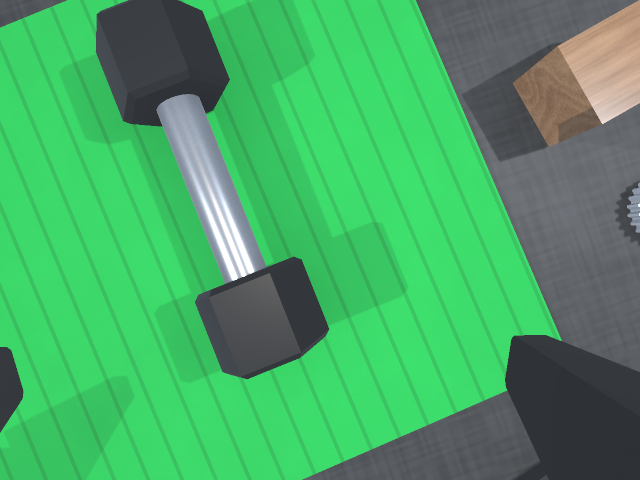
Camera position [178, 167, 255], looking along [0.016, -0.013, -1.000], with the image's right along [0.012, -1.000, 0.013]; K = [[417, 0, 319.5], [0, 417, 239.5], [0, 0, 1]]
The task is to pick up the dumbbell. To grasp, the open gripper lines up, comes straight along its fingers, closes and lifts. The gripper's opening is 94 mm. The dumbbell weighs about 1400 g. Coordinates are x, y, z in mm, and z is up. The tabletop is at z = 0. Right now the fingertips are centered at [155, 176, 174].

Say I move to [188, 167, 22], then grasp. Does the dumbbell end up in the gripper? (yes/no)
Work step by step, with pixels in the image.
Open fingertips: [229, 229] and [397, 226]
Their height above the table: 22 mm
Way in: a finger hits the dumbbell at [223, 249].
Answer: no
